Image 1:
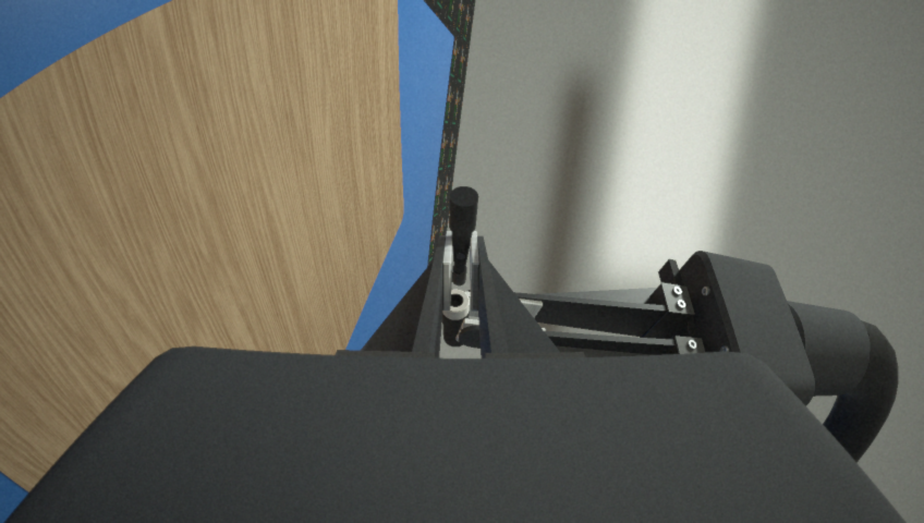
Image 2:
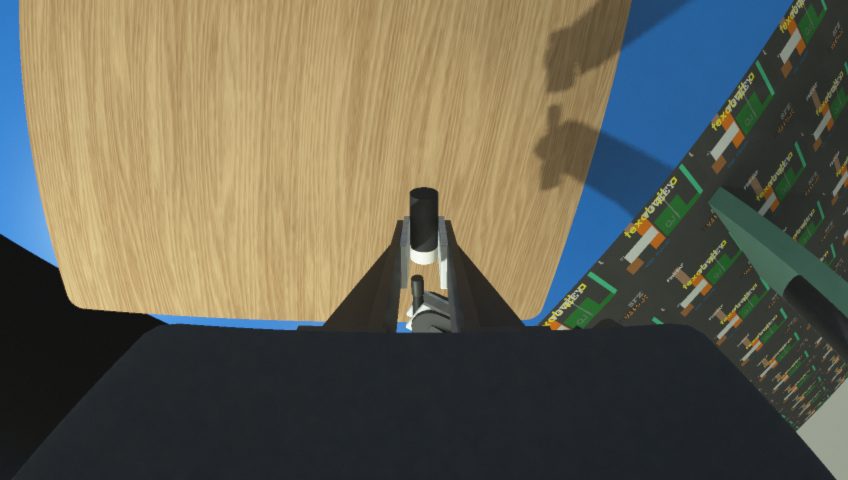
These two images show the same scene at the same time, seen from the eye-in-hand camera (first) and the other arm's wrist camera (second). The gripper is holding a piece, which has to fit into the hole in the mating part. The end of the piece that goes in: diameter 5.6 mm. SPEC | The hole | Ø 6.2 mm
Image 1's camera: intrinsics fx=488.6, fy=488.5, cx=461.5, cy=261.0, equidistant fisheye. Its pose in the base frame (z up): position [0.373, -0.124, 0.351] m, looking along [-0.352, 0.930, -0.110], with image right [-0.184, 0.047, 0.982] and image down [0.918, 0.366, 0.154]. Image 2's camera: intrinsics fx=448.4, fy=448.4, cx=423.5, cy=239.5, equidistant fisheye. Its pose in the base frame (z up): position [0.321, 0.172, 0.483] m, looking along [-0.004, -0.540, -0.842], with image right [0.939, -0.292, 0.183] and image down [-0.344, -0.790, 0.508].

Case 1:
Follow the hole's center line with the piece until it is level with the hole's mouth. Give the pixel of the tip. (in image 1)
(458,294)
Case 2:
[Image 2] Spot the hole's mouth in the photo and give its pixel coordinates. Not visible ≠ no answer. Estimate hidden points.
(423,257)
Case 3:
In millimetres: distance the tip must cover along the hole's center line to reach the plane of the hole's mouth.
9.7 mm
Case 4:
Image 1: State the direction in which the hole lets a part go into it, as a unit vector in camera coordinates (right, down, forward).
[-0.01, 0.62, 0.78]
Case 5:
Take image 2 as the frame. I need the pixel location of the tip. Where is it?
(417,277)
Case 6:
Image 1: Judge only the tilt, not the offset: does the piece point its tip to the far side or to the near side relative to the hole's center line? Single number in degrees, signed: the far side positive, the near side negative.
+2
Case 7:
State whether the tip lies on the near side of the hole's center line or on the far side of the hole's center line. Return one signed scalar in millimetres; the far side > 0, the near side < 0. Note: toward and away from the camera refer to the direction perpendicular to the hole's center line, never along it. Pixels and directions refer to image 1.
+2.9
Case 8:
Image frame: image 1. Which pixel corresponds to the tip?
(458,280)
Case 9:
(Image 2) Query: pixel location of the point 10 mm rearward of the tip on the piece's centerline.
(418,296)
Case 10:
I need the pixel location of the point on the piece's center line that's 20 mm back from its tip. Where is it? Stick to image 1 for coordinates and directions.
(460,249)
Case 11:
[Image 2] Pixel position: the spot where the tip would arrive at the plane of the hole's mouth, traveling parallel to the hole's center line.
(416,259)
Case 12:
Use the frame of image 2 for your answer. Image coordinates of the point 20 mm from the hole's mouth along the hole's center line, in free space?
(423,294)
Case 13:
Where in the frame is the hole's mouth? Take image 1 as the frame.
(455,300)
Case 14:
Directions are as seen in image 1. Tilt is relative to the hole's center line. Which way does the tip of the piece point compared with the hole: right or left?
Left
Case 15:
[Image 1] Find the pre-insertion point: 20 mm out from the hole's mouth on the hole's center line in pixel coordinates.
(455,270)
